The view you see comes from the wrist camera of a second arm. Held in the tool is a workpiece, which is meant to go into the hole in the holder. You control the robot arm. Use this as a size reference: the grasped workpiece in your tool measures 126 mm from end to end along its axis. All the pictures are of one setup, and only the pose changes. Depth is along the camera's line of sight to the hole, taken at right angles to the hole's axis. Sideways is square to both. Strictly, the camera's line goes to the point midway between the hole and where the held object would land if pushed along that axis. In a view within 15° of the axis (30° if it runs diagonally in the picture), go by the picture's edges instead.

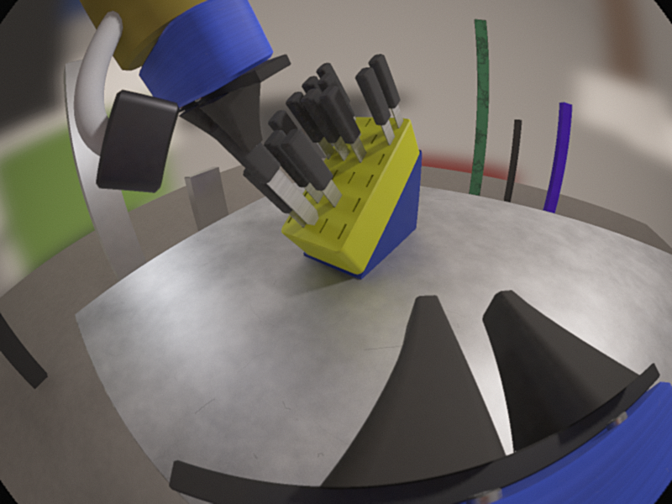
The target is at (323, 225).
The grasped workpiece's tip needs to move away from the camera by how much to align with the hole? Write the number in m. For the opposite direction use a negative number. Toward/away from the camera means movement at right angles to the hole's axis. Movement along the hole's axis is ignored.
-0.005

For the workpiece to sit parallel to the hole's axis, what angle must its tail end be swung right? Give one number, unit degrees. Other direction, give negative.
0

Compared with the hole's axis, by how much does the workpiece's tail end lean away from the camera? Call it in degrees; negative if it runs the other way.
1

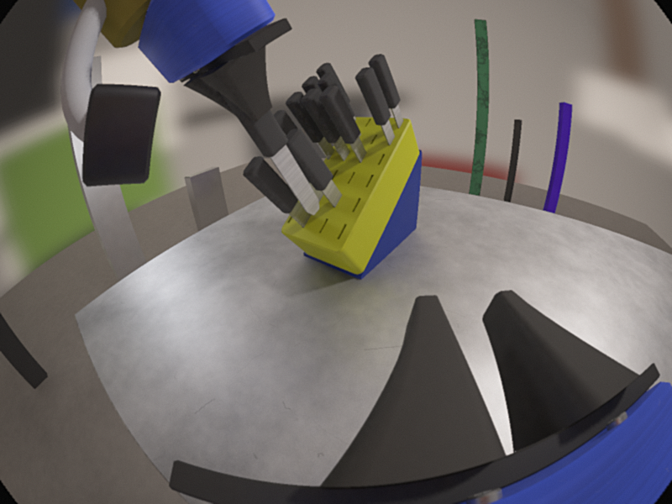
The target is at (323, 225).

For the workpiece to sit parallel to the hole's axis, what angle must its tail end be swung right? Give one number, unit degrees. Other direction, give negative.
-7

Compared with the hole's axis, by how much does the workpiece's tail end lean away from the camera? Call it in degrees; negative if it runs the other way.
3

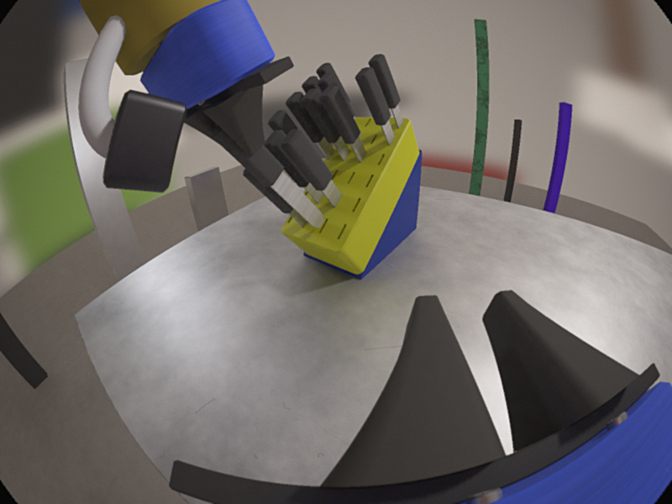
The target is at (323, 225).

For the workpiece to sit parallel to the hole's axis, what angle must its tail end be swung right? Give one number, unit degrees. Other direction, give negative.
1

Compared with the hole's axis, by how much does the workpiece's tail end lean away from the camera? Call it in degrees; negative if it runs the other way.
4

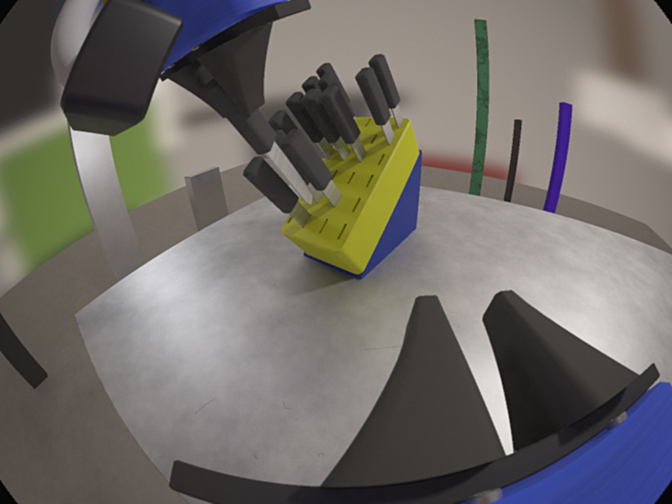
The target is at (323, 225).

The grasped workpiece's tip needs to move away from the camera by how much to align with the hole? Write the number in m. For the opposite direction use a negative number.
-0.003

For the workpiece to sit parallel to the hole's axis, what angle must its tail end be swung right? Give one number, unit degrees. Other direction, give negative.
-2

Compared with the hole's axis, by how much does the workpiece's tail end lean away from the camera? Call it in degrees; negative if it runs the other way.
-4

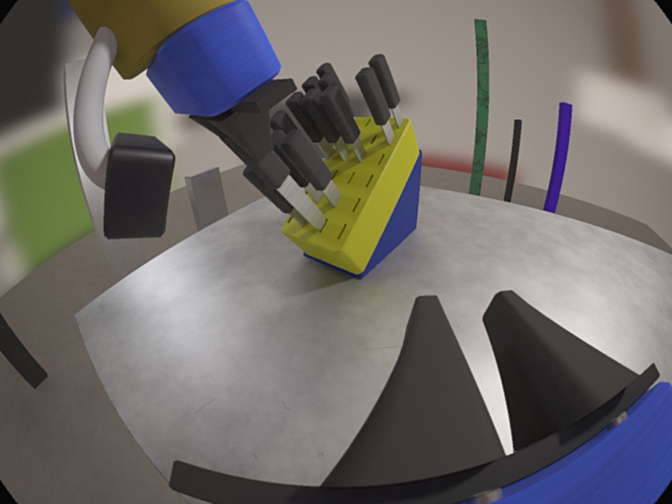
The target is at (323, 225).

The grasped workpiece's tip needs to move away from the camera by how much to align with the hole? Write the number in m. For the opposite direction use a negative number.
0.000

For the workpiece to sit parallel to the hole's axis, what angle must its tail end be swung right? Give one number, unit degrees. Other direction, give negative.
0

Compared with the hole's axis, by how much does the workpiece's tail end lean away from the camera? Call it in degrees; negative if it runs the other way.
0

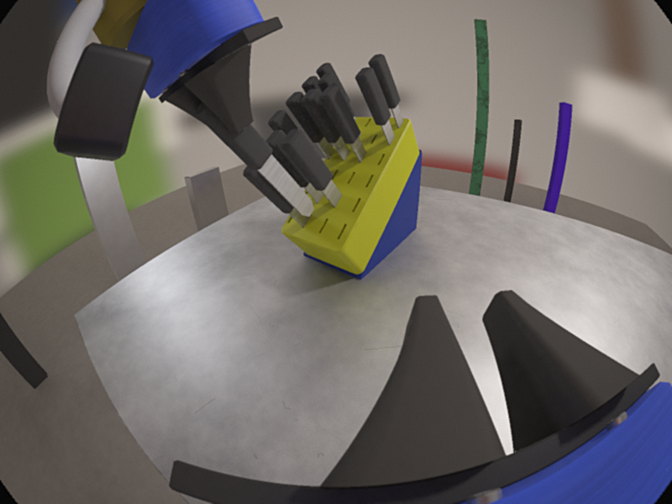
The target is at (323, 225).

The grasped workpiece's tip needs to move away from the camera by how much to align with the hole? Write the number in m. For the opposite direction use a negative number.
0.000

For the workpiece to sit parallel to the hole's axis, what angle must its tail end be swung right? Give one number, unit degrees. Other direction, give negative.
0

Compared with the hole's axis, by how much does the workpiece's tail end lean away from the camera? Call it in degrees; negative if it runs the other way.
0

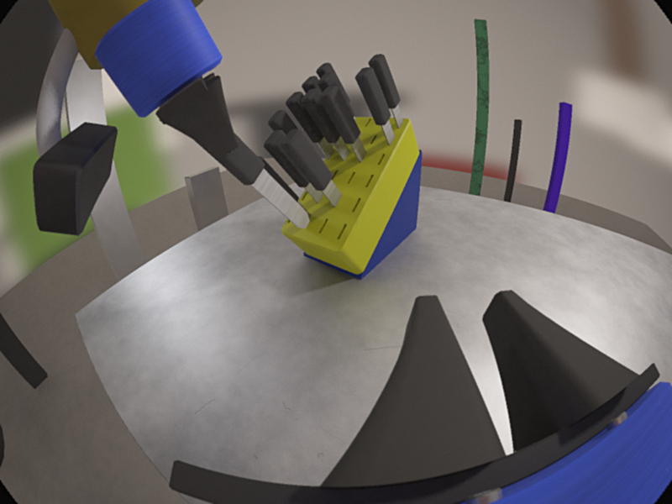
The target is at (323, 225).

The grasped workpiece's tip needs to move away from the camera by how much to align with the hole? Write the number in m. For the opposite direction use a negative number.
0.004

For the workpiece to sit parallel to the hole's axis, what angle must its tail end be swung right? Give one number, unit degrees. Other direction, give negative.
1

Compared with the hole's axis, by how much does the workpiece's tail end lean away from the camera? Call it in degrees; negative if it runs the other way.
2

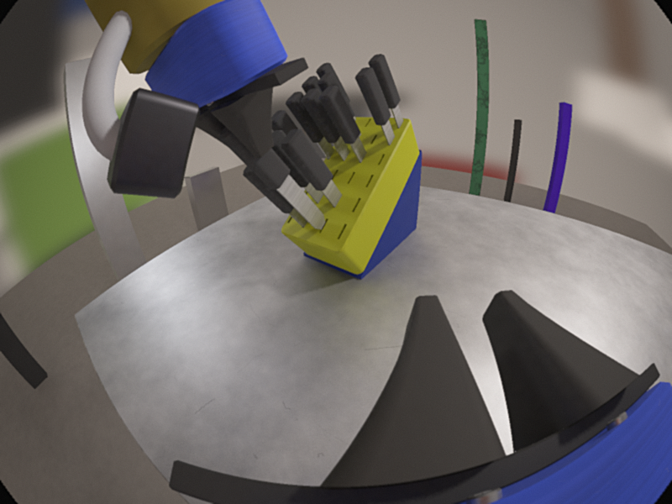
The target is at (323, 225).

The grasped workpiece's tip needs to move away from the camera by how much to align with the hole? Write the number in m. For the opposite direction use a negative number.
0.000

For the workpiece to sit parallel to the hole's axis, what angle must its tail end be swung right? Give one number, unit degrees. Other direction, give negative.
0

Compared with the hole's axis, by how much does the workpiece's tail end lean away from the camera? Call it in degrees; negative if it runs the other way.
0
